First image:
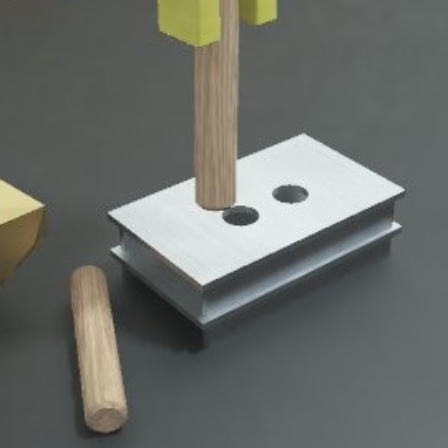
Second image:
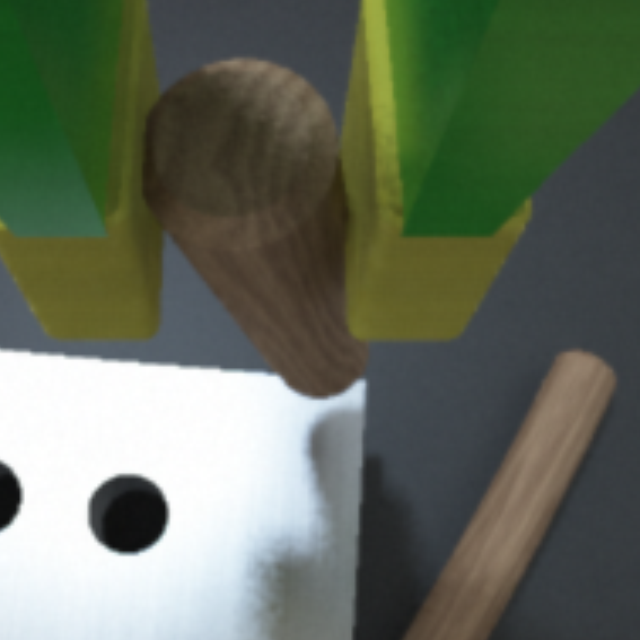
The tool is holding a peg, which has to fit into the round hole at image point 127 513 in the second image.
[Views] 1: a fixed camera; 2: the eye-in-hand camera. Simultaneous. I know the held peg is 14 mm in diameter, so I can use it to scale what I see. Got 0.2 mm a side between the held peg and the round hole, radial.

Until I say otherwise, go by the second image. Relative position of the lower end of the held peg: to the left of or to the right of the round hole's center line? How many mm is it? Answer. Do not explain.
Right, 30.6 mm
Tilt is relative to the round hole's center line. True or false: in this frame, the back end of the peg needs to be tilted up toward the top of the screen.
True
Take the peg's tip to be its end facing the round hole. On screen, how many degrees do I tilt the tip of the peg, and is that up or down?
8°, down
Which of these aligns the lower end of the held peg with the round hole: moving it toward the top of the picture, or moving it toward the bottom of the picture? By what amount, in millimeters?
Down, 19.8 mm
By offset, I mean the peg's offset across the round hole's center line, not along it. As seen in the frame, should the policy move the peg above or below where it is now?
Below
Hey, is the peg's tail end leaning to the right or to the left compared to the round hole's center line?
Left
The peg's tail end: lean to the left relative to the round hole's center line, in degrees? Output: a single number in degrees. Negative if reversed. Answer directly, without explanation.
8
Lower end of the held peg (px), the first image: (215, 205)
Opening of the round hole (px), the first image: (240, 215)
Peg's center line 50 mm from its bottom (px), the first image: (216, 60)
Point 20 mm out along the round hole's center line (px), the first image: (240, 170)
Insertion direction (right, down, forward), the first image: [0.01, 0.84, 0.54]
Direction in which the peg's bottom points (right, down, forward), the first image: [-0.01, 0.93, 0.37]
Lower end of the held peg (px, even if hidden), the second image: (321, 353)
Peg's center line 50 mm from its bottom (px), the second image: (282, 261)
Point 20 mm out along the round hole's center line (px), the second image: (110, 494)
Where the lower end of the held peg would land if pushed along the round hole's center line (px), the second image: (310, 401)
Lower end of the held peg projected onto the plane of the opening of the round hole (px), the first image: (216, 270)
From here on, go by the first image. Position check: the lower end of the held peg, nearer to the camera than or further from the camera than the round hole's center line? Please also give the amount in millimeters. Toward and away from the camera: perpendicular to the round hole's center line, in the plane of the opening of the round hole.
Nearer, 35.3 mm
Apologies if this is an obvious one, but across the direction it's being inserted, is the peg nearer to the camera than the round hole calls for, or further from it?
nearer
